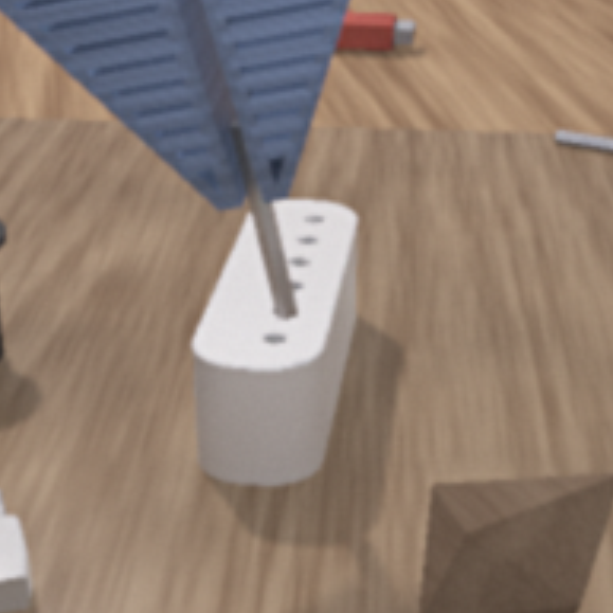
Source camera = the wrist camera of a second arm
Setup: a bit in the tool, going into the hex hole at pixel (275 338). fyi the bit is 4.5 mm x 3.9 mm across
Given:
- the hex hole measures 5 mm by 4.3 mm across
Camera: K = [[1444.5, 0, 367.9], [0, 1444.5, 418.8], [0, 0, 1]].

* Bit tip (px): (288, 315)
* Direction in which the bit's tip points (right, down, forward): [0.19, 0.86, 0.47]
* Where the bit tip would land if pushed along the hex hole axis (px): (288, 350)
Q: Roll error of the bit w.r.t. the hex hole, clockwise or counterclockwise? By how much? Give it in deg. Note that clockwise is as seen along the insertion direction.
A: Hard to tell from this view: probably between 44° clockwise and 17° counterclockwise. A closer look or another angle would help.
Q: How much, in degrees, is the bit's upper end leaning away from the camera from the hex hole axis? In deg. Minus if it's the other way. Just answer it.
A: 2
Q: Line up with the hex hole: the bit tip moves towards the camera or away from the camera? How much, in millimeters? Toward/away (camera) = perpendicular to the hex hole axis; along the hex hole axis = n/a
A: 5.1 mm away
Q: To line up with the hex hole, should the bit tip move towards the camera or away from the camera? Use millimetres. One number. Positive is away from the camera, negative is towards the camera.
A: 5.1
